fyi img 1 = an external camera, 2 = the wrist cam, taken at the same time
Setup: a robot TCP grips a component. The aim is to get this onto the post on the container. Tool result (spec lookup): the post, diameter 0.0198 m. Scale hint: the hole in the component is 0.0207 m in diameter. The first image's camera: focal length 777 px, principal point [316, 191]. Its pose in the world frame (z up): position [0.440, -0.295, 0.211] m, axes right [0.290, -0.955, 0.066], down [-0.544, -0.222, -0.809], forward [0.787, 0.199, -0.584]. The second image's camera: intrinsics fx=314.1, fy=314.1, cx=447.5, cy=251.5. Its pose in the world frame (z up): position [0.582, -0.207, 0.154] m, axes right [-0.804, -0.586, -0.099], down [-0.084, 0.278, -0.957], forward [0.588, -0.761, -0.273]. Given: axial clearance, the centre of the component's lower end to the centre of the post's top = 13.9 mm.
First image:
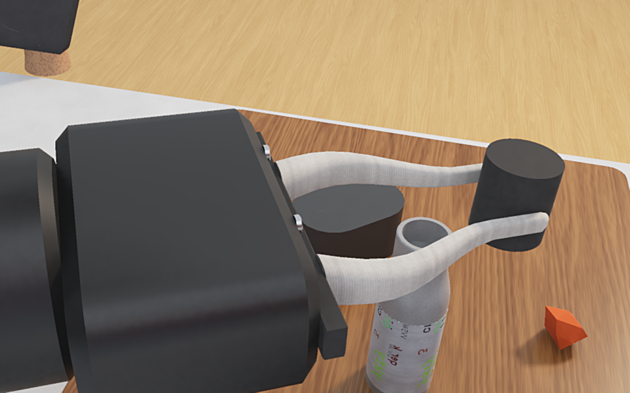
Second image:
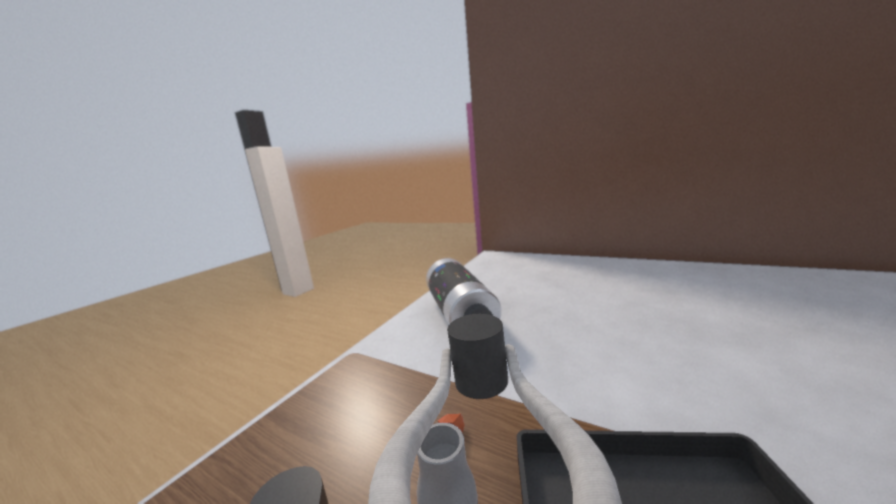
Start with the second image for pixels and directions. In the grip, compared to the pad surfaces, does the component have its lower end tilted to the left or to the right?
Right
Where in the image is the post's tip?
[439, 441]
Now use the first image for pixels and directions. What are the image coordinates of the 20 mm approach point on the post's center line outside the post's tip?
[434, 186]
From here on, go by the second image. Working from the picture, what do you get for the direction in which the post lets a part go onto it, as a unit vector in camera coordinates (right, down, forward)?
[0.10, 0.96, 0.27]
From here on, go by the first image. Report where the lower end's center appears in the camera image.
[505, 229]
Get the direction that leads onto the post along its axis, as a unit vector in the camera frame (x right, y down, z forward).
[-0.07, 0.81, 0.58]
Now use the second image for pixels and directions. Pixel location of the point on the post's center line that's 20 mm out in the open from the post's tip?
[434, 400]
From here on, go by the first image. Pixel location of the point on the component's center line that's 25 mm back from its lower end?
[523, 163]
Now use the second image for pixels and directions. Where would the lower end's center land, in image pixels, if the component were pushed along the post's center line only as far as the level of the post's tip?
[483, 406]
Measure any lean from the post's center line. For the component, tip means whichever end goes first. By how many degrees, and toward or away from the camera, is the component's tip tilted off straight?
2.5 degrees, toward the camera.
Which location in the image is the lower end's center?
[481, 381]
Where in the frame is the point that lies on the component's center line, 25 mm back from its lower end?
[475, 330]
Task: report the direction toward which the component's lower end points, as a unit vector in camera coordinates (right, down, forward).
[0.13, 0.96, 0.23]
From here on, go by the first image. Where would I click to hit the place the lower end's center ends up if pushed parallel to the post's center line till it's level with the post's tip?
[496, 262]
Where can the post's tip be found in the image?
[425, 233]
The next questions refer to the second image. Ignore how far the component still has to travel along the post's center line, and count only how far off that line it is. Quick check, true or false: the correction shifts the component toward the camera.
True
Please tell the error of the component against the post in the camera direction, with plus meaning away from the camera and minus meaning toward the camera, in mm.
+15.8 mm
